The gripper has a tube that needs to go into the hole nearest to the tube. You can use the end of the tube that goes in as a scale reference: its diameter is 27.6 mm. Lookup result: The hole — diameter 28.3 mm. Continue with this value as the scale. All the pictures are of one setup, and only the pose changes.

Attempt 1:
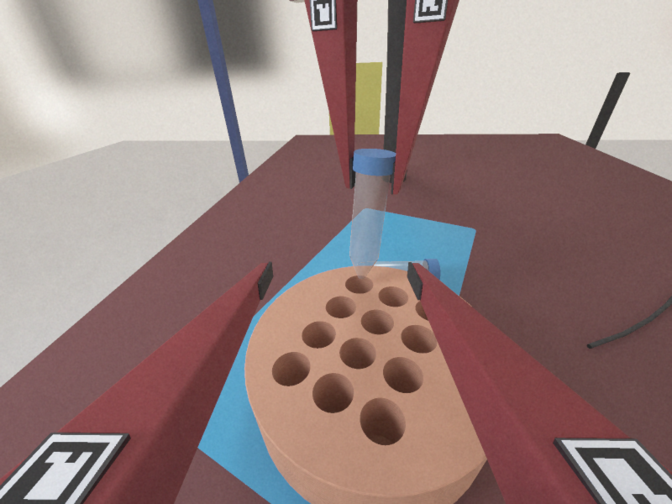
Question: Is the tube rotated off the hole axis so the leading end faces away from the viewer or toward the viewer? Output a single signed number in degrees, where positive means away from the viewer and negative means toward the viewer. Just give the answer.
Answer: -3
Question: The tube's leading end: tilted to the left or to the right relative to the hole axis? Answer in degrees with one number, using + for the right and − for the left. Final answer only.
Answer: -4
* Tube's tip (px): (361, 277)

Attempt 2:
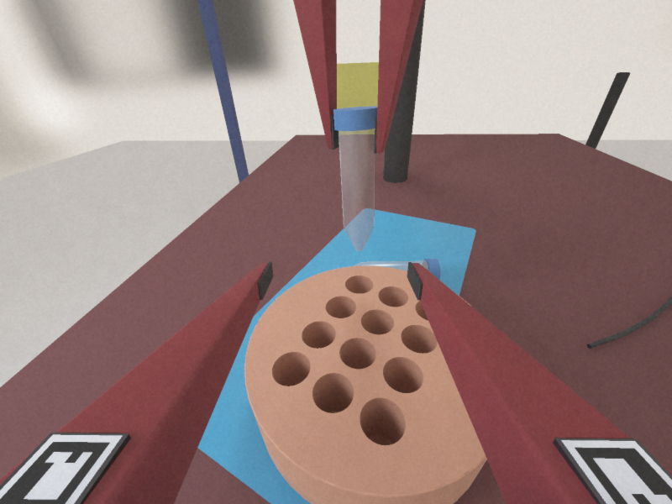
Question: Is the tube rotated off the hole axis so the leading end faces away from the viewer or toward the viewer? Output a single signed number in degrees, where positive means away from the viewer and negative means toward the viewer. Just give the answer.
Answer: -4
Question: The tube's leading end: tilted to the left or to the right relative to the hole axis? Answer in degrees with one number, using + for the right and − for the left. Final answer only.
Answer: 2
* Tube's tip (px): (359, 249)

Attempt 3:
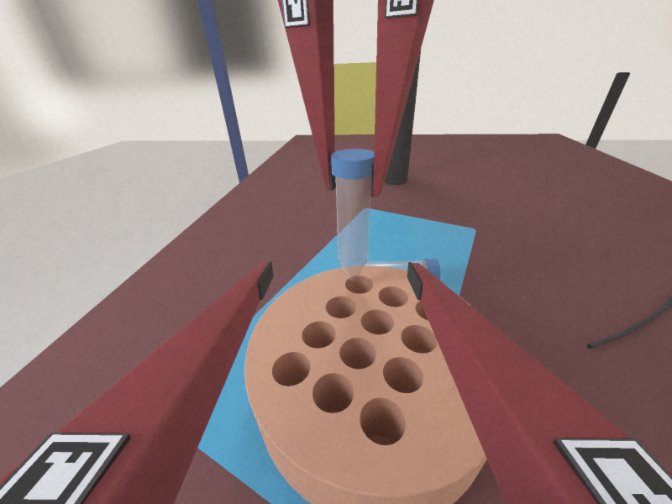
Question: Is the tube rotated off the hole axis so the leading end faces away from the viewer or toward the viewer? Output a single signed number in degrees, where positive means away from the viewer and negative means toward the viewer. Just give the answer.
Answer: 0
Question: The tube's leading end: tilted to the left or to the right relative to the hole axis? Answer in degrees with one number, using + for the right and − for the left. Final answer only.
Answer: 0
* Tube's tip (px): (353, 278)

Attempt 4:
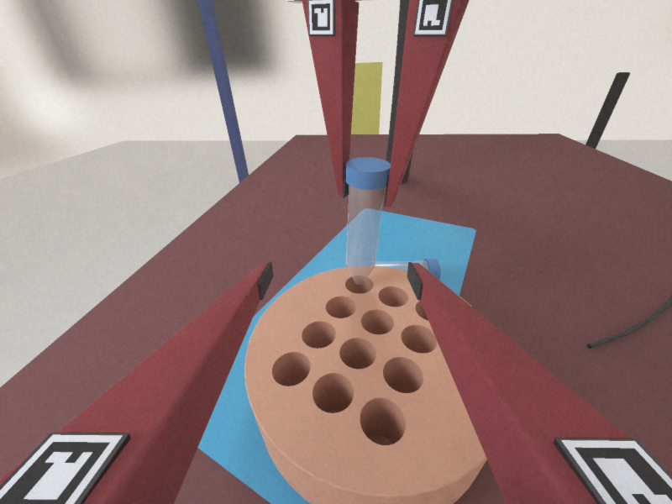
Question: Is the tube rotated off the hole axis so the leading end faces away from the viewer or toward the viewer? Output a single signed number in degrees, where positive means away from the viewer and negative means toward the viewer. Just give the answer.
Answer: 2
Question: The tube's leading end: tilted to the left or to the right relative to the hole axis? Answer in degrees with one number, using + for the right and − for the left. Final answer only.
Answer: -3
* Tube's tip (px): (358, 282)

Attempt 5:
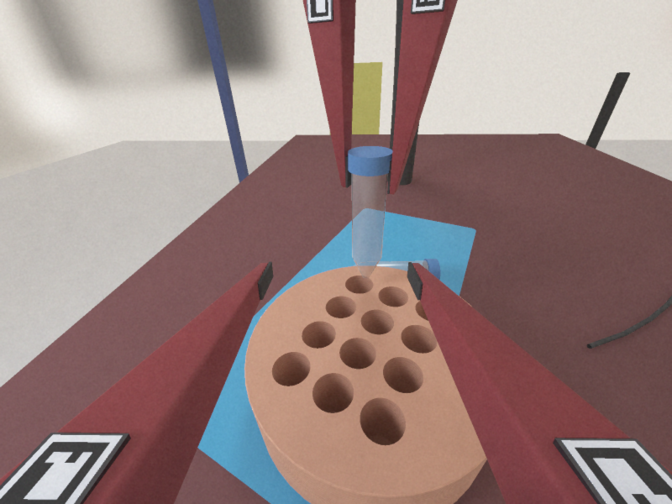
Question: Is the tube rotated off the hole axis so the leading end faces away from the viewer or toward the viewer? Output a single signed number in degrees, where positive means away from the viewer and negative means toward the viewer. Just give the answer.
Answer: 0
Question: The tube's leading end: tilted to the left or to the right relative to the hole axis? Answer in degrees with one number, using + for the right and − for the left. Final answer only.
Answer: 0
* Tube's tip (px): (366, 276)

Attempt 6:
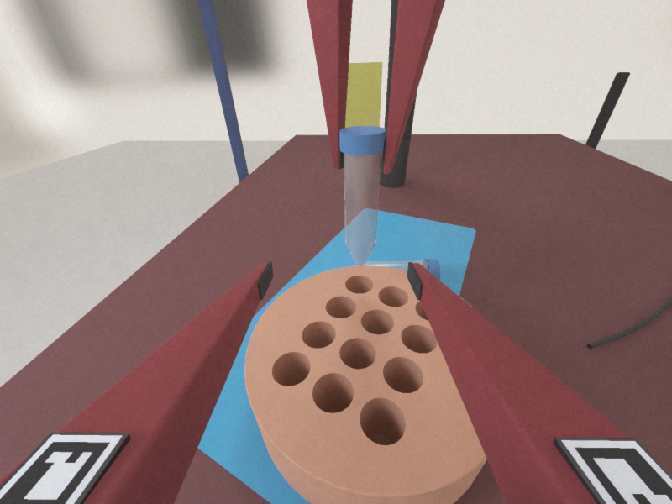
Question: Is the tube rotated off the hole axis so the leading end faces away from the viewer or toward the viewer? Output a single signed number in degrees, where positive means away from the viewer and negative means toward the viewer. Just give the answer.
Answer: 0
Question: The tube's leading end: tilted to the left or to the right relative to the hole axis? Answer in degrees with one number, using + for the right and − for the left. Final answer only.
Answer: 0
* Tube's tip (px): (360, 263)

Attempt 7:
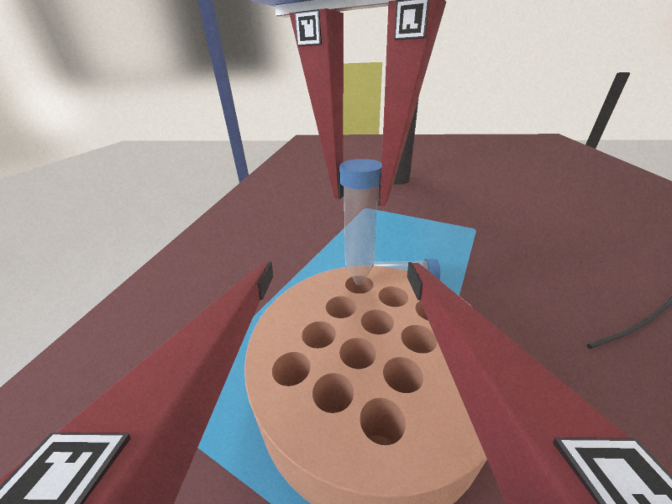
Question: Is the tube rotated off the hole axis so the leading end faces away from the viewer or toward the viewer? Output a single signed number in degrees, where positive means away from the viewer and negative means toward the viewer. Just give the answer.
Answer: 0
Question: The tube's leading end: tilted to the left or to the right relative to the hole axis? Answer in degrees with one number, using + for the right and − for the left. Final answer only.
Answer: 0
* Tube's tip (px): (359, 283)

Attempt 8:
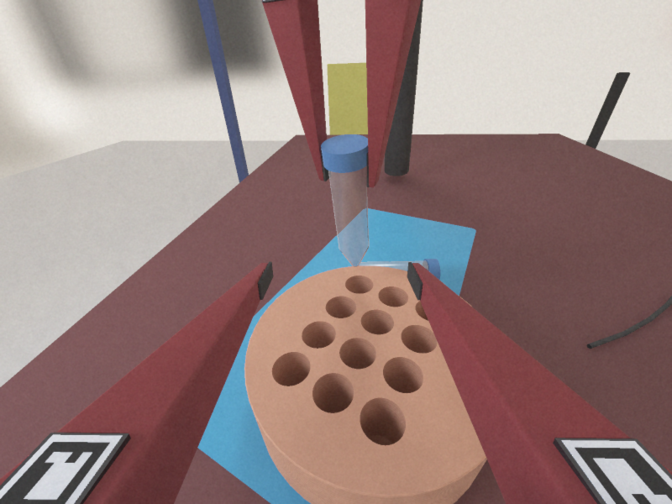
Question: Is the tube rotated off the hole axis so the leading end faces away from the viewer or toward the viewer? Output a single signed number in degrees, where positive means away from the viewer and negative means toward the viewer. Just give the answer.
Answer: 9
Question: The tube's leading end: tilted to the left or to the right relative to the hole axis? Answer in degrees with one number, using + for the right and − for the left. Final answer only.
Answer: 4
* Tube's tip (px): (355, 264)
